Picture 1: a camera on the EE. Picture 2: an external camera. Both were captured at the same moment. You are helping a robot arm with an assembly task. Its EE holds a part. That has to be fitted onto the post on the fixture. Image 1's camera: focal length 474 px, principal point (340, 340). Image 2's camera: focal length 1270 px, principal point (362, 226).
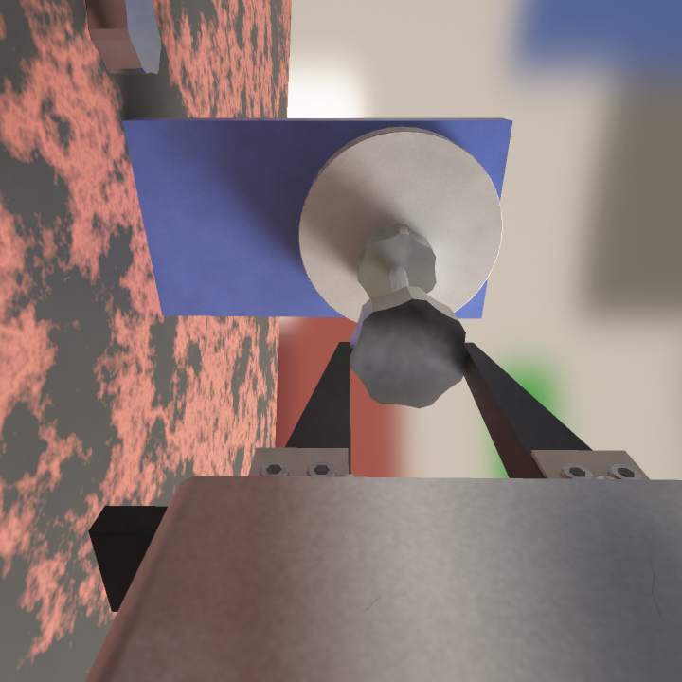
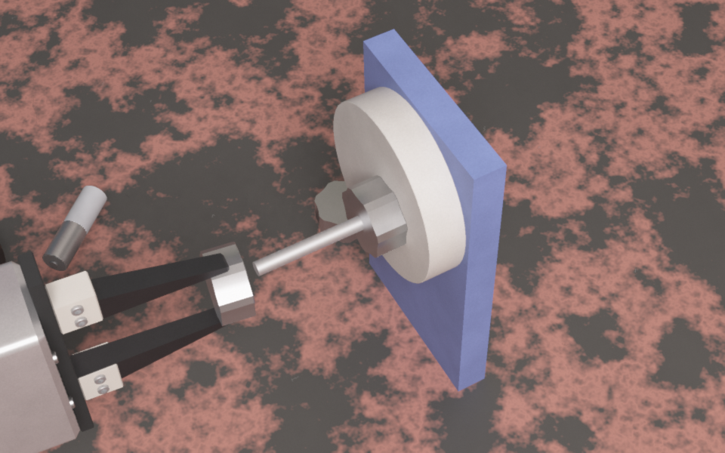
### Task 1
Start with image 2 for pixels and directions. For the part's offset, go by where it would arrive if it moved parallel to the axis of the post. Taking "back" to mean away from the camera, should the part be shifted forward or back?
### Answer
forward

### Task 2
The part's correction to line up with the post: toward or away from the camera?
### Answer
Toward

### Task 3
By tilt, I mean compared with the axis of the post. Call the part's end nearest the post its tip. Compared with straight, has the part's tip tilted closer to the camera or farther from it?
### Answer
Closer to the camera.

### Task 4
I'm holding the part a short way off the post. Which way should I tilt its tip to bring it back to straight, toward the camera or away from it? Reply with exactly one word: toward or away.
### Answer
away

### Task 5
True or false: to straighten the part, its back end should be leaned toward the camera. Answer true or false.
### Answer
true

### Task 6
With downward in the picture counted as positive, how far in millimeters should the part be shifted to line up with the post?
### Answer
-1.5 mm

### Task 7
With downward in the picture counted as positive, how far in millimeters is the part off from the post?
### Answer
+1.5 mm

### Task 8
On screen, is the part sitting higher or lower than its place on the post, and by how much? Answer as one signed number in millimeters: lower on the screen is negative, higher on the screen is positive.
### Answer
-1.5 mm

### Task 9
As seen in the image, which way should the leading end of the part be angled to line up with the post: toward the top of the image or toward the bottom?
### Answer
top

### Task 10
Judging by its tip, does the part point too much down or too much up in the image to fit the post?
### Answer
down

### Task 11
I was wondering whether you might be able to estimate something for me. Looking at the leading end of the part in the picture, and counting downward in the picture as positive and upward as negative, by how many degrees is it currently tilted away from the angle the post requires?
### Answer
+7°
